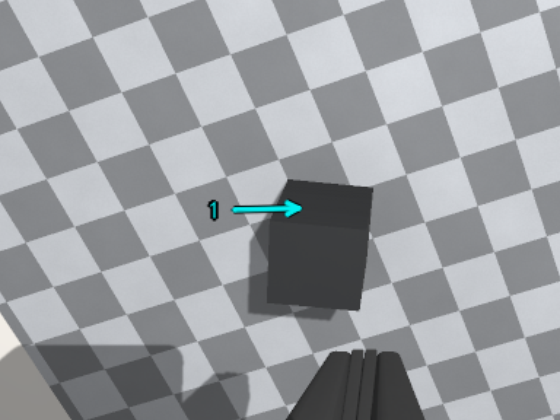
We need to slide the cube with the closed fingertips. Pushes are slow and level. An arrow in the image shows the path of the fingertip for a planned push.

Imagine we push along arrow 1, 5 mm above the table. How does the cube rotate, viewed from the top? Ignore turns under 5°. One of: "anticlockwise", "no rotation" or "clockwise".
clockwise

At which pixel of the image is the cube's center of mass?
(322, 242)
